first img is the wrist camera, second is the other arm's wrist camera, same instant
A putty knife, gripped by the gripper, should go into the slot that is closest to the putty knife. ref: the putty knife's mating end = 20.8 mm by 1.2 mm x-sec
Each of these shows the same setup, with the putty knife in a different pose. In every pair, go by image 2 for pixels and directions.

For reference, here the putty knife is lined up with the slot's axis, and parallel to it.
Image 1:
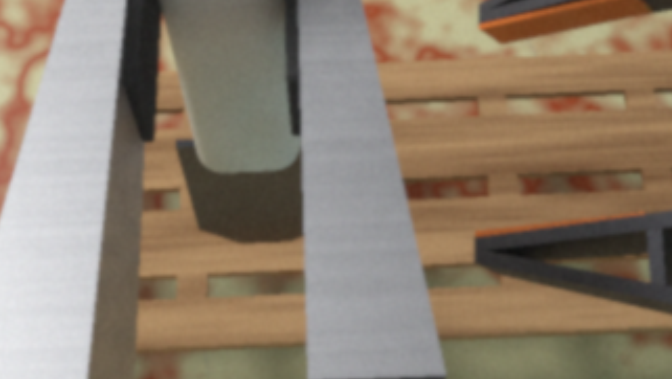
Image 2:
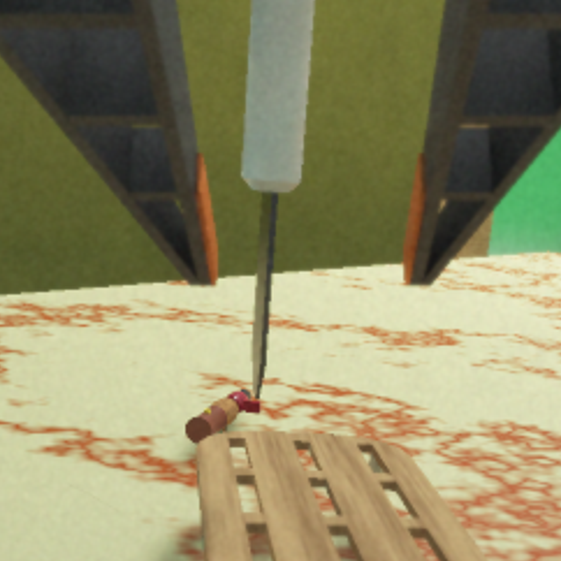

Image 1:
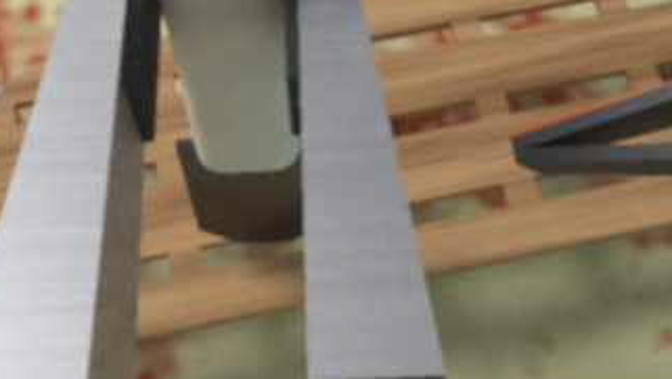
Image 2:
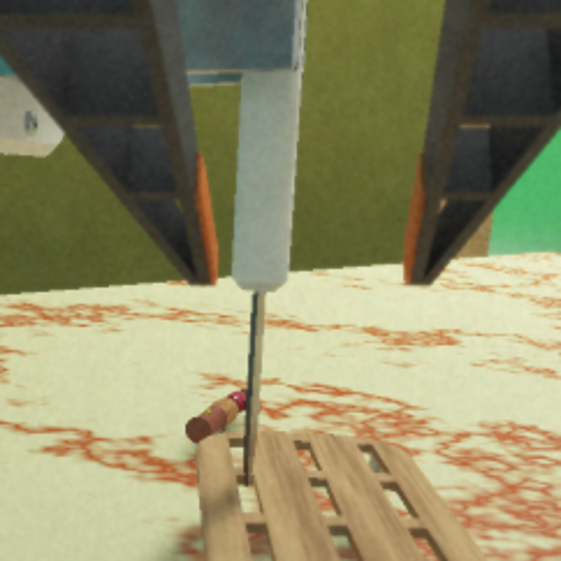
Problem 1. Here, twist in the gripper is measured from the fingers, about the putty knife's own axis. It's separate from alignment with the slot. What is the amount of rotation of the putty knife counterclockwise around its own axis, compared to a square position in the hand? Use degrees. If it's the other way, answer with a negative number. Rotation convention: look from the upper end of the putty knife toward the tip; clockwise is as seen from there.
0

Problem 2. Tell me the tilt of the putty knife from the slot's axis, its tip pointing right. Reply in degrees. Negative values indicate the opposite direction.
1

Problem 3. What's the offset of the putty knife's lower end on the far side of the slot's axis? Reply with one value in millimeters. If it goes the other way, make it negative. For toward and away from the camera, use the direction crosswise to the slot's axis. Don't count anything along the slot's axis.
1

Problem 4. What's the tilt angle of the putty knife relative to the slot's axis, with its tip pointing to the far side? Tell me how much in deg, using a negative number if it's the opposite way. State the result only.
-2
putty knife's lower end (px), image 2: (248, 481)

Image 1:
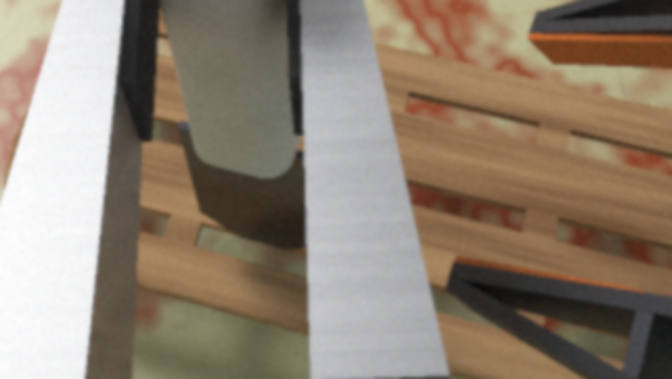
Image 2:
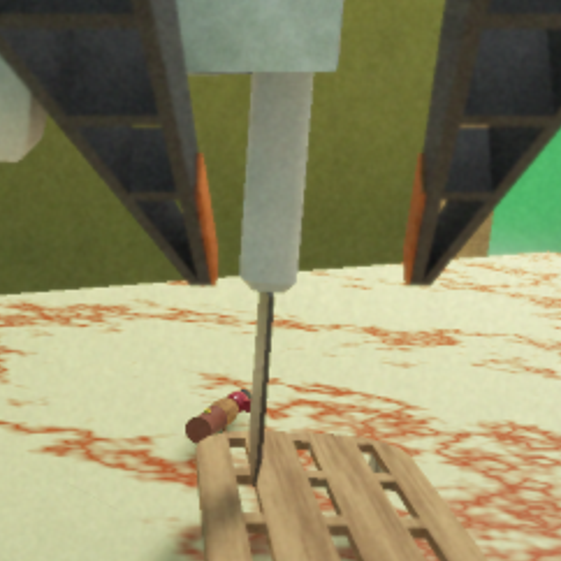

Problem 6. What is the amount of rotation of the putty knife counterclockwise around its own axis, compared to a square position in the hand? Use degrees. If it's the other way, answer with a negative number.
-17

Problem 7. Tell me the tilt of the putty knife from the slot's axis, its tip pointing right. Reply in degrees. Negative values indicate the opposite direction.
0

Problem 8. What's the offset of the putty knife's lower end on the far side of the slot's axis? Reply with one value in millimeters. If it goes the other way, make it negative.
0

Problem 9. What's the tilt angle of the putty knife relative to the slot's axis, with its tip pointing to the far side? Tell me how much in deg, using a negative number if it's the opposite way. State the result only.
0
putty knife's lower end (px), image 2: (252, 481)

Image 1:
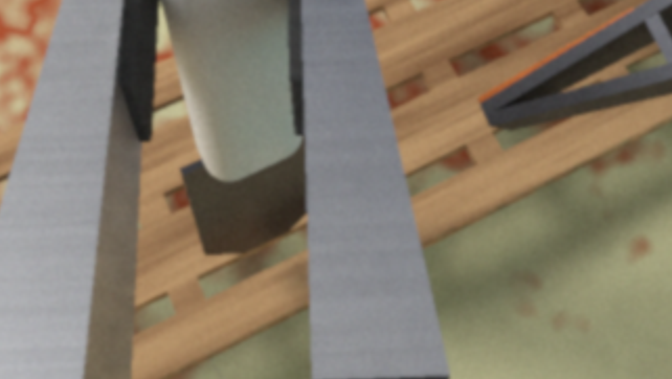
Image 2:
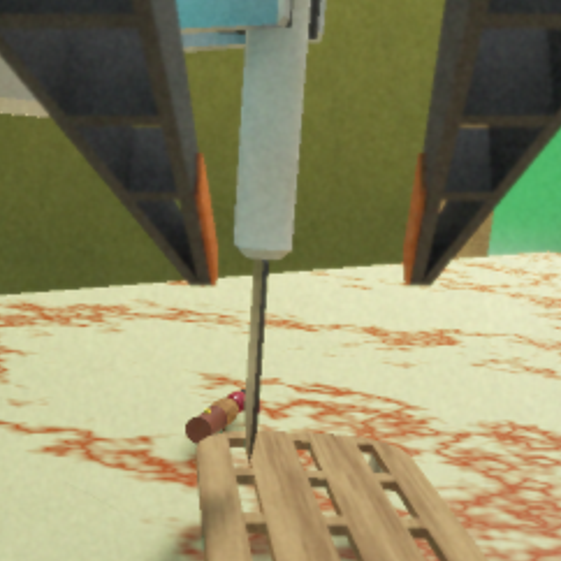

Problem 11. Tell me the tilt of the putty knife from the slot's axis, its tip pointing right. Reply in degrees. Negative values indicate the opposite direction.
0

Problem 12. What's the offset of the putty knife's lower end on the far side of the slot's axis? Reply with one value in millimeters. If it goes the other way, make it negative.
0

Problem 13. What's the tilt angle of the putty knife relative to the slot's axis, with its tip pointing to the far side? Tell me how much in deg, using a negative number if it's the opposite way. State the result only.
0
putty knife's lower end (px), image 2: (248, 453)

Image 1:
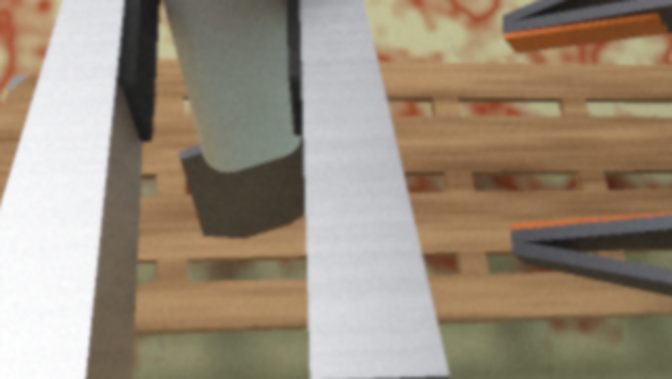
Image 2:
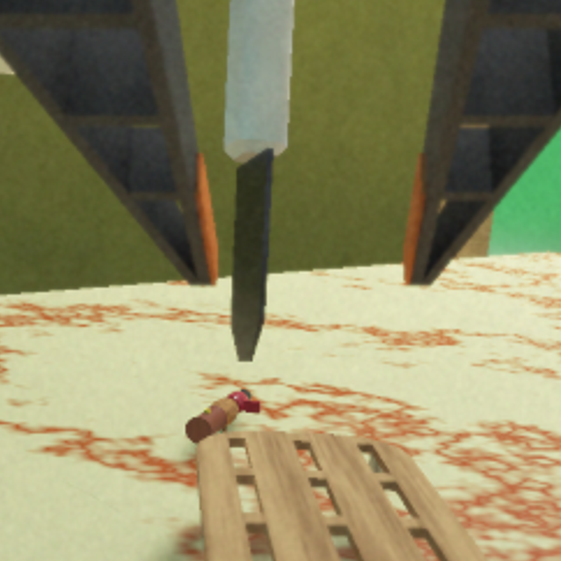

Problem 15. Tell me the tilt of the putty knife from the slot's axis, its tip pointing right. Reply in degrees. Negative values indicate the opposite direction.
1

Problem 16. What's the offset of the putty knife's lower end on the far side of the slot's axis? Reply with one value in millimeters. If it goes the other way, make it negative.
2

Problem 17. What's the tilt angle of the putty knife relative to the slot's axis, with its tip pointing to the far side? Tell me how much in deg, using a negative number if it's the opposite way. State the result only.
-13
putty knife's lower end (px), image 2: (245, 361)

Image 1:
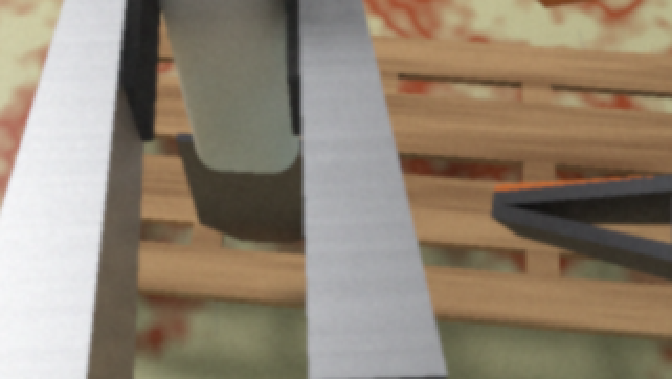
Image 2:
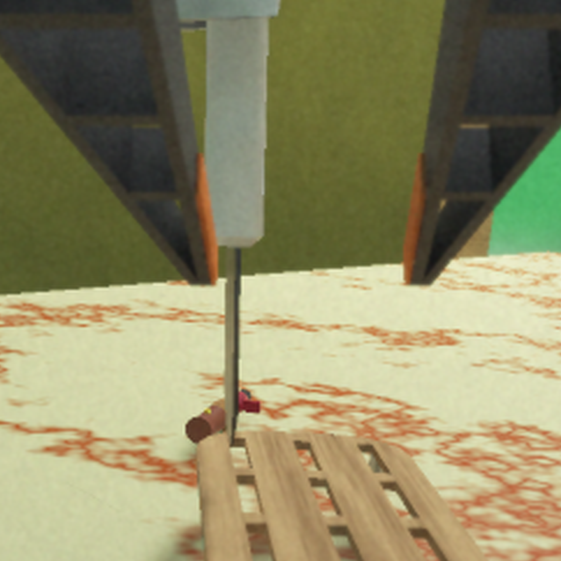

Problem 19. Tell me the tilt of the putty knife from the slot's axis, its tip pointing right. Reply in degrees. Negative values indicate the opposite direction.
2

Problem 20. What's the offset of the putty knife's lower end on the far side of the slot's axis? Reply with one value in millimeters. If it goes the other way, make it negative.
3

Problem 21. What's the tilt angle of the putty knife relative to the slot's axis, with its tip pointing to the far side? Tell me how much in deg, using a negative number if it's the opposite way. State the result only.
0
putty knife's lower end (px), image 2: (230, 439)
